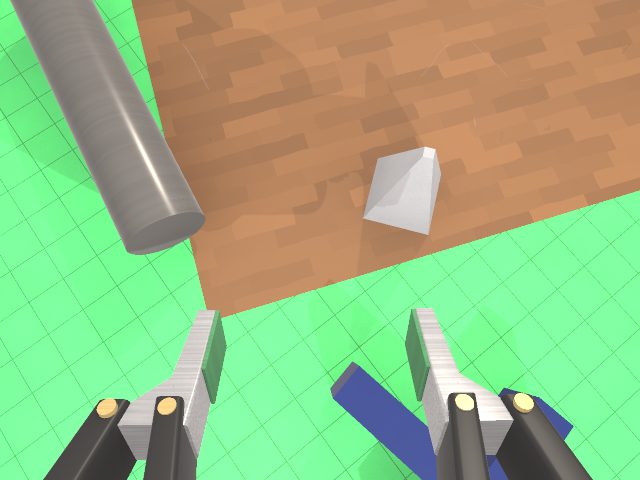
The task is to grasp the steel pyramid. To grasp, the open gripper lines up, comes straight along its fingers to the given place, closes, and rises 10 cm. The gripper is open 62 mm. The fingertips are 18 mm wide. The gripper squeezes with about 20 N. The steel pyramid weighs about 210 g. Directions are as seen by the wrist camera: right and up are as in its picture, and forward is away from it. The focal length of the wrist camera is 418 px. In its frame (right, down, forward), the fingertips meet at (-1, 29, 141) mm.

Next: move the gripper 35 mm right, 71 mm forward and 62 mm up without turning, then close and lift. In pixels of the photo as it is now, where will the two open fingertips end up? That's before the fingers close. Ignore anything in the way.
(326, 175) and (448, 175)

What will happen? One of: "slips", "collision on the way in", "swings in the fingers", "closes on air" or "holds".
holds

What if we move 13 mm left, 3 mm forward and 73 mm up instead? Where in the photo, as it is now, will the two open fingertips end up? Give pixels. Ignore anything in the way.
(188, 112) and (369, 111)

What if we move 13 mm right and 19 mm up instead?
(261, 271) and (444, 269)
